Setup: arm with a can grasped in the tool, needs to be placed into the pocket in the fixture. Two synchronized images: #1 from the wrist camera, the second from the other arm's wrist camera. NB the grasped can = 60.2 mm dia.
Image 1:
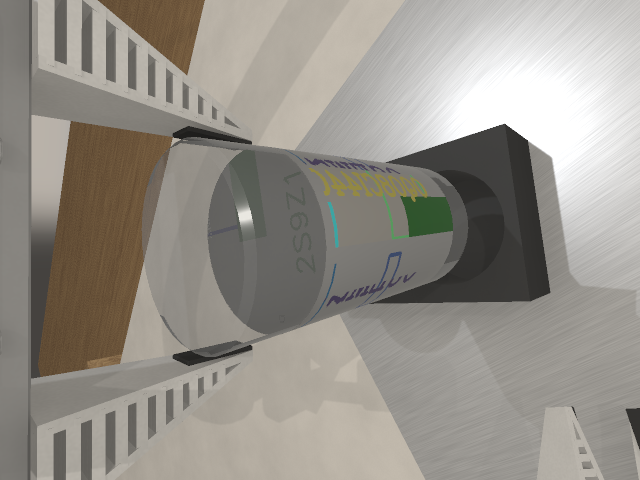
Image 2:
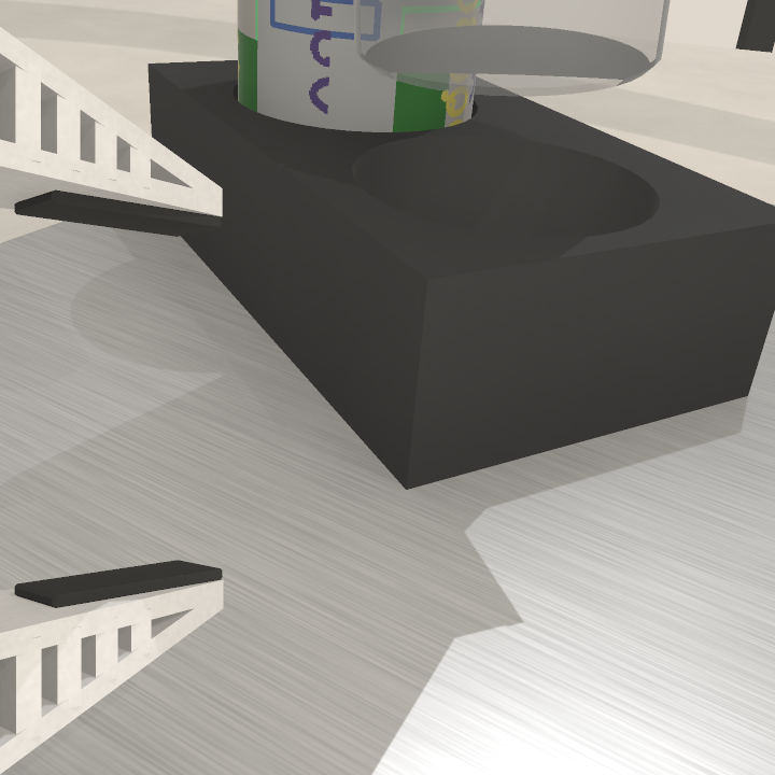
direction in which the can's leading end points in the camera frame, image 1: [0.69, -0.08, 0.72]
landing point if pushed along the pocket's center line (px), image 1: [431, 227]
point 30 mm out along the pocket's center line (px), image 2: [526, 26]
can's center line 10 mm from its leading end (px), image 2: [508, 3]
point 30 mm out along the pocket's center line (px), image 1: [416, 225]
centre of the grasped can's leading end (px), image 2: [505, 56]
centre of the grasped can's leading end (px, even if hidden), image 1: [411, 226]
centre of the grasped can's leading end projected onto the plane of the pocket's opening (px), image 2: [490, 169]
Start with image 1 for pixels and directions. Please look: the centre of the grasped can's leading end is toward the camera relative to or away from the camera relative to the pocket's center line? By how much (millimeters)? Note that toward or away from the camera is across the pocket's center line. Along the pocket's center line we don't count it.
away, 6.5 mm
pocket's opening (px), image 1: [443, 227]
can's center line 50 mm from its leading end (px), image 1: [351, 232]
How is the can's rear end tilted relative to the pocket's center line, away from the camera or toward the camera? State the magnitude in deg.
toward, 1 degree
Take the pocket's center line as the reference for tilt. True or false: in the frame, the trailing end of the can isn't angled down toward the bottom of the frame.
False
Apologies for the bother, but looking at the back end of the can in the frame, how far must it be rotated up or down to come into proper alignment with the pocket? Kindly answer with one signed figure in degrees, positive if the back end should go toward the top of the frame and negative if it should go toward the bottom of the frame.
+5°
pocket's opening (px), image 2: [504, 179]
